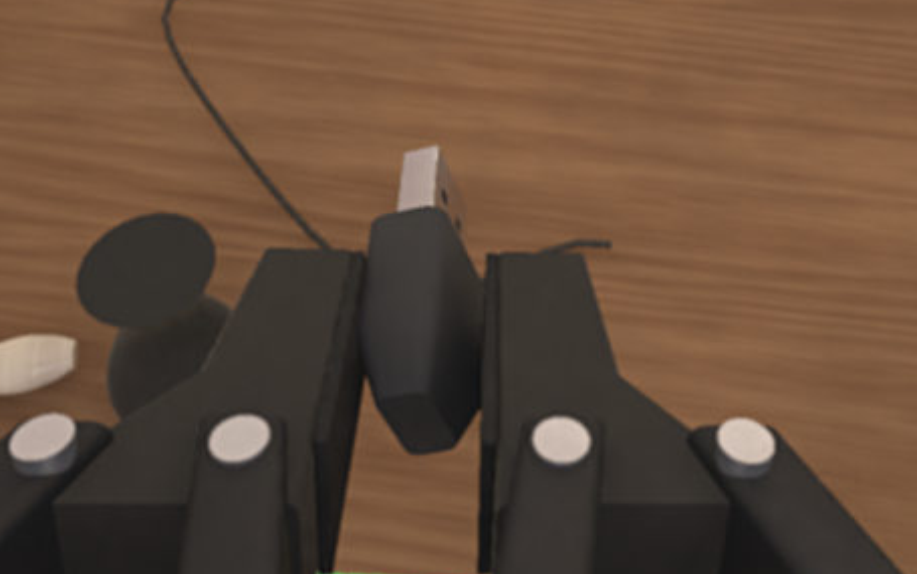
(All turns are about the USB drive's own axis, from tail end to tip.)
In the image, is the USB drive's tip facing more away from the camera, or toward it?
Away

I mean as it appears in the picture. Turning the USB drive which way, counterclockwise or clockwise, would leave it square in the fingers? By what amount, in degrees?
Clockwise, 19.2 degrees
